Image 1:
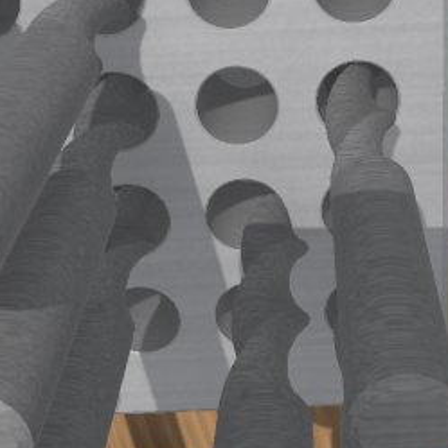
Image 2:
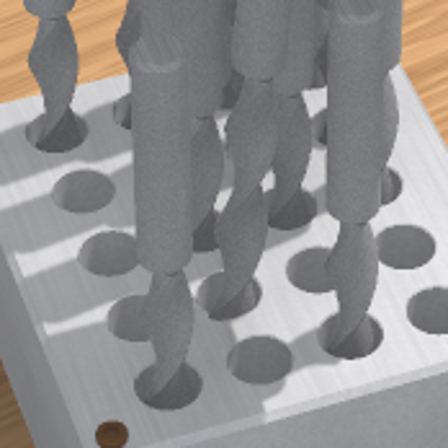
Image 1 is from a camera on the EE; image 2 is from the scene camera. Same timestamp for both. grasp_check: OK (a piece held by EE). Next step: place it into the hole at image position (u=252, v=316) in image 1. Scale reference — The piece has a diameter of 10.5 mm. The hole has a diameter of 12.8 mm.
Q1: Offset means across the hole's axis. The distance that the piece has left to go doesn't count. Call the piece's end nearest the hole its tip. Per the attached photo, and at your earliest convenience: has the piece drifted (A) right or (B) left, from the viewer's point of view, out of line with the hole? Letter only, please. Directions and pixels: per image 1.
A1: A
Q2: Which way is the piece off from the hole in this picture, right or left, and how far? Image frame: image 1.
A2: Right, 3.1 mm
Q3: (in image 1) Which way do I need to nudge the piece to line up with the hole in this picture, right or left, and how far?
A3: Left, 3.1 mm
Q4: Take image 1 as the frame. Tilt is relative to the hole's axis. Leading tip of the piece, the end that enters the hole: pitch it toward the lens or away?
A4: Toward the lens
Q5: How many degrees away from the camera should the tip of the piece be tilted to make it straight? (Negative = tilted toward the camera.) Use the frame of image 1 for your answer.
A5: -5°
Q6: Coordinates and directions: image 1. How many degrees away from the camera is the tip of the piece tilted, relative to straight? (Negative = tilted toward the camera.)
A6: 5°
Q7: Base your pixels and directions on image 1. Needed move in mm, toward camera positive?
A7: -18.2 mm
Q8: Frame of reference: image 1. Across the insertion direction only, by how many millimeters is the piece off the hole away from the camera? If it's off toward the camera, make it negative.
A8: -18.2 mm
